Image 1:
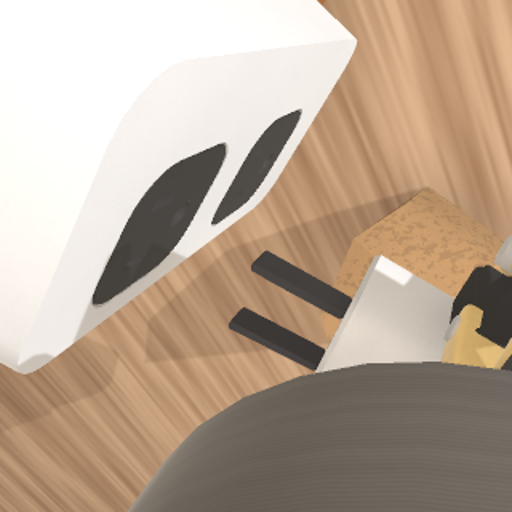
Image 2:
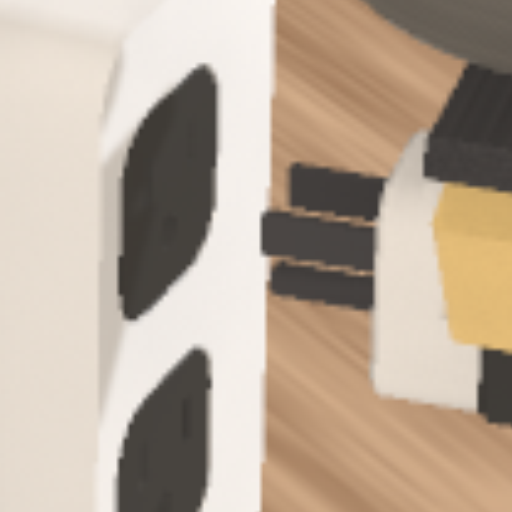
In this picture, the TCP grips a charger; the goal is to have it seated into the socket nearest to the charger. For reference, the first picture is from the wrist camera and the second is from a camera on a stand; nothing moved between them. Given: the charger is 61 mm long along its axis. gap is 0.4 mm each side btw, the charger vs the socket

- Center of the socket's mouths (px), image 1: (164,223)
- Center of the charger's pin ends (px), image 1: (255,277)
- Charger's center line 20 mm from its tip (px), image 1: (355,331)
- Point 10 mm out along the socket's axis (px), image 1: (218,262)
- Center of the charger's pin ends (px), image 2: (274,240)
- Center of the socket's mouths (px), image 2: (169,192)
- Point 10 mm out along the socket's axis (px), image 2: (235,209)
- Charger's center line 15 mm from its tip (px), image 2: (380,258)
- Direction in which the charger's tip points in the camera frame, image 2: [-0.98, -0.14, 0.16]
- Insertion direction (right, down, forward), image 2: [-0.94, -0.18, 0.31]
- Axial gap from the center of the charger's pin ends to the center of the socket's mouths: 15.9 mm
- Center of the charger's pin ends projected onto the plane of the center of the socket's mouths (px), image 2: (169,213)
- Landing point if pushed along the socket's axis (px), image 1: (173,218)
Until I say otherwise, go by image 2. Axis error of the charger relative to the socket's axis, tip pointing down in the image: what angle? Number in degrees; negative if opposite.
4
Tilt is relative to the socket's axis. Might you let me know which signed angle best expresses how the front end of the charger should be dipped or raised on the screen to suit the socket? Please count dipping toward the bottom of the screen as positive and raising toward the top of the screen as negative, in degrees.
-4°
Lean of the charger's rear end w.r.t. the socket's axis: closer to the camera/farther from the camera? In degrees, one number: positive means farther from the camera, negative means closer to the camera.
8
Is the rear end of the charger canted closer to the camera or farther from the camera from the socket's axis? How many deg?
8° farther
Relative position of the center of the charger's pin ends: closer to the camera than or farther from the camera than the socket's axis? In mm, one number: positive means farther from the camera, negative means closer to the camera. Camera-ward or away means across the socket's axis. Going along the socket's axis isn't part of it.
1.7
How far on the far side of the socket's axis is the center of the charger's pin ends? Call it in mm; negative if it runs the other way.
1.7
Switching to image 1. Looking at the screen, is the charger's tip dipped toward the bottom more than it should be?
Yes
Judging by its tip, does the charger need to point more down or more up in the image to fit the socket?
up
